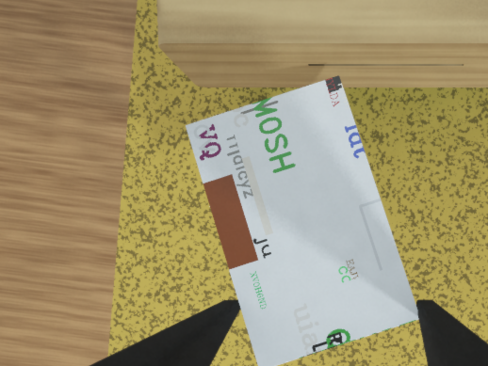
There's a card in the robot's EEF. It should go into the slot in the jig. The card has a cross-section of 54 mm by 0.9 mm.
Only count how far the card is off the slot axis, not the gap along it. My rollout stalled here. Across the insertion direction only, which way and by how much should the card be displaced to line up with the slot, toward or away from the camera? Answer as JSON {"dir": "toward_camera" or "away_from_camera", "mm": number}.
{"dir": "away_from_camera", "mm": 8.2}
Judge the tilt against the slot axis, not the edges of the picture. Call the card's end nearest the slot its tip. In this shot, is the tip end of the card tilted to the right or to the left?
It's tilted to the left.
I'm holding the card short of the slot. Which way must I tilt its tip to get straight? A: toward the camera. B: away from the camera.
A
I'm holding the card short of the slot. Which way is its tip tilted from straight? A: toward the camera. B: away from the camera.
B
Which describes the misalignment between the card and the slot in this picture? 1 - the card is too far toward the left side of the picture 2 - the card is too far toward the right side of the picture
1
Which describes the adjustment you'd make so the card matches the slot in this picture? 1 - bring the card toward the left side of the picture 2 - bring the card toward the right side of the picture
2
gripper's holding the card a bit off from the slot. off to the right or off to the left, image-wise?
to the left
